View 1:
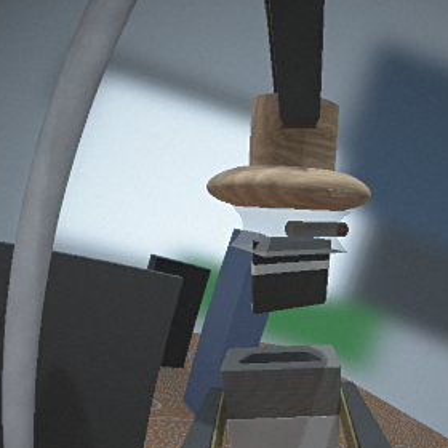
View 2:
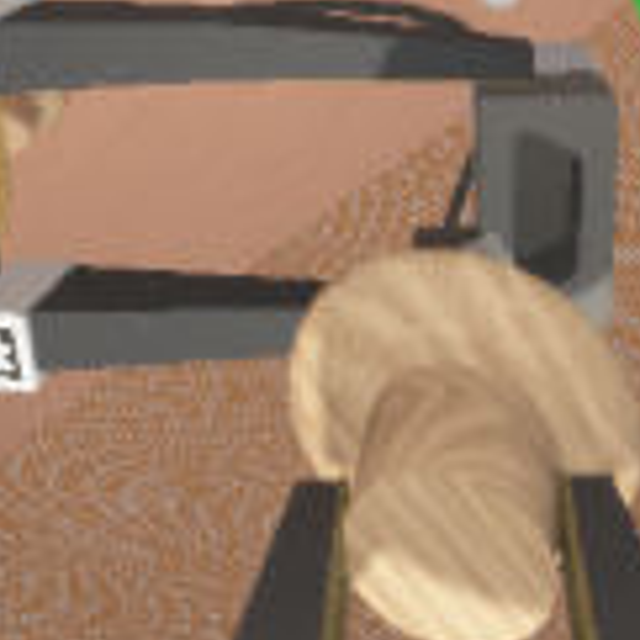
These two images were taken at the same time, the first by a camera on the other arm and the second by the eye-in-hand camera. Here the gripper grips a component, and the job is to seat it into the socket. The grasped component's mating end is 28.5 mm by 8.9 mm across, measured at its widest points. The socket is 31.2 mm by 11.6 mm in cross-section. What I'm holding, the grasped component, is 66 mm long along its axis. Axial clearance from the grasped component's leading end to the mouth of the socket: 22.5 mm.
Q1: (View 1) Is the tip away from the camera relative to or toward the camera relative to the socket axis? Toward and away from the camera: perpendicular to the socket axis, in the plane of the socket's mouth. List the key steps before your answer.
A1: View 1: tip at [285, 304], socket at [280, 356]
View 2: tip at [484, 284], socket at [547, 219]
Let g be the gap along the axis, d the offset away from view 1's camera, and s the offset to the right in view 1
s ≈ 2.3 mm
In view 1 it looks 17.0 mm out along the axis: 0.94 g + 0.35 d = 17.0
In view 2 it looks -11.9 mm across the axis (right is positive): 0.97 d - 0.24 s = -11.9
Solving: g = 22.4 mm, d = -11.7 mm
Final answer: toward
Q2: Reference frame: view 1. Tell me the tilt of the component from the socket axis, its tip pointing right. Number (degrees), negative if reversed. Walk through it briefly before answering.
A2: Tip at [285, 304]
50 mm back along its center line: [293, 151]
If it were straight, that would be at [280, 153]
The difference has a component of 12.5 px right
At about 3.26 px/mm, that's 12.5 / 3.26 = 3.8 mm
Its rear end leans asin(3.8 / 50) = 4° that way, so its tip points left
Final answer: -4
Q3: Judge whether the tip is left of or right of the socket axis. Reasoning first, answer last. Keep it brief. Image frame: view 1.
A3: Tip at [285, 304], socket at [280, 356]
Gap along the axis ≈ 22.5 mm
Pushed straight in, it lands at [286, 367]
Its miss has a component of 6.2 px right
Scale that way ≈ 2.73 px/mm
Offset = 6.2 / 2.73 = 2.3 mm
Final answer: right
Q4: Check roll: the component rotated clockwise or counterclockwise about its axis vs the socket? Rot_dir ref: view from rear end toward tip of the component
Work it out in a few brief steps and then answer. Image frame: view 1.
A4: Across its tip, its midline runs from [249, 310] to [316, 300]
Matched to the socket, that would run from [245, 303] to [324, 306]
So it's rolled about 31° counterclockwise
Final answer: counterclockwise
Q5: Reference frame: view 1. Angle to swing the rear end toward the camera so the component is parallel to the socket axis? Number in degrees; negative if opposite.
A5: -5
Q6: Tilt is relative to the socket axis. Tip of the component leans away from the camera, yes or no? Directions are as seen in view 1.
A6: Yes
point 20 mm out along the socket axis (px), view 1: [278, 304]
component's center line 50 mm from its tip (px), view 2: [460, 481]
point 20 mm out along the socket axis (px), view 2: [558, 264]
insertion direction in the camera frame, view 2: [-0.05, -0.49, 0.87]
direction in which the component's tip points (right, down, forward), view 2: [0.05, -0.55, 0.83]
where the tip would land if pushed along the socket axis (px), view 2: [480, 232]
